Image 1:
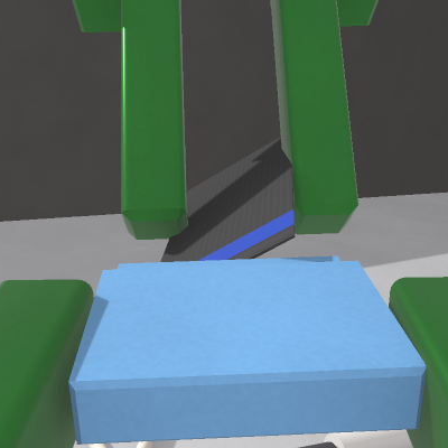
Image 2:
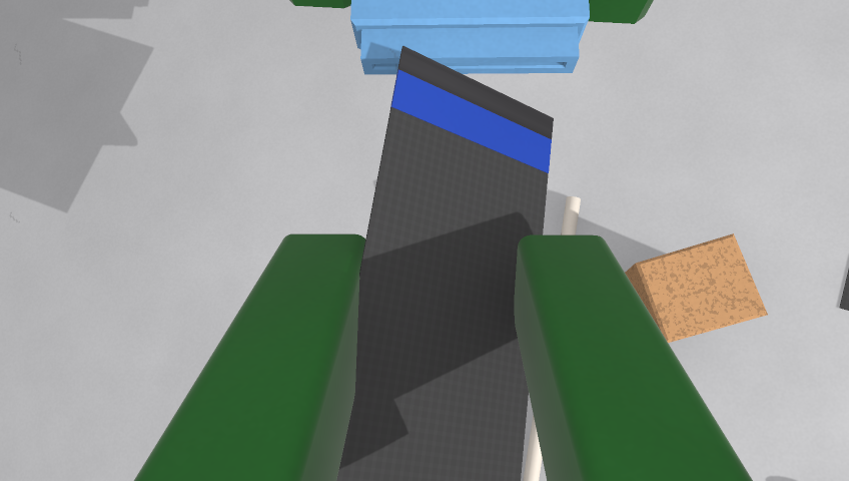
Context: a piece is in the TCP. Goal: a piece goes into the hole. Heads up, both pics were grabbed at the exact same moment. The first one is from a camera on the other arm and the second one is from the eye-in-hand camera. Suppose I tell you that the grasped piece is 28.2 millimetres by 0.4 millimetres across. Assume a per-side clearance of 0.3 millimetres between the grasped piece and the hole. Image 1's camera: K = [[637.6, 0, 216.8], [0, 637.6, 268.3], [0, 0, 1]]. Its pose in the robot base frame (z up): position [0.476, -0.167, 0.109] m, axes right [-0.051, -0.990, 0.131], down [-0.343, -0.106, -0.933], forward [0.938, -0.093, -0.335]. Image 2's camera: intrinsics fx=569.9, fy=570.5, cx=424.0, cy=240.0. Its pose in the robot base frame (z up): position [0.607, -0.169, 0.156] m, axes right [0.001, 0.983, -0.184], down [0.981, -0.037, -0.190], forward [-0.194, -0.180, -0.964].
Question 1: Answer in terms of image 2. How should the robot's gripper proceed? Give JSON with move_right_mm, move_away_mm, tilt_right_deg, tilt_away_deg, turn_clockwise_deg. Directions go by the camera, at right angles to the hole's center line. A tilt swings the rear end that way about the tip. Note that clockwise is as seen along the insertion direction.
{"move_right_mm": -2.1, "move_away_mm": -1.8, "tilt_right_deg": 8, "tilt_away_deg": 4, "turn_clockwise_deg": -31}

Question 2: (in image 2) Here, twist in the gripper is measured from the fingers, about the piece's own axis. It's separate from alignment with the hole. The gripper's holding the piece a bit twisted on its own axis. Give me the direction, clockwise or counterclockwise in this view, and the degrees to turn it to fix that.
Counterclockwise, 31.5°

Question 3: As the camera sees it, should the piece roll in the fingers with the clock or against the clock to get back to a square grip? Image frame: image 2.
against the clock
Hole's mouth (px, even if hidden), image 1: (229, 274)
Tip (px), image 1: (213, 278)
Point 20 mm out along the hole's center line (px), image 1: (222, 229)
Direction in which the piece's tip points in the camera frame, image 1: [-0.09, 0.45, -0.89]
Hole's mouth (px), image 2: (468, 65)
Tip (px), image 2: (482, 85)
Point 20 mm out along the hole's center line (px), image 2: (470, 190)
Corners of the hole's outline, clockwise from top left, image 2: (375, 65), (563, 63), (561, 66), (376, 68)
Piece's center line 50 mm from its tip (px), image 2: (437, 423)
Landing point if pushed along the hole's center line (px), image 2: (482, 71)
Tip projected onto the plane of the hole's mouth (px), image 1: (214, 284)
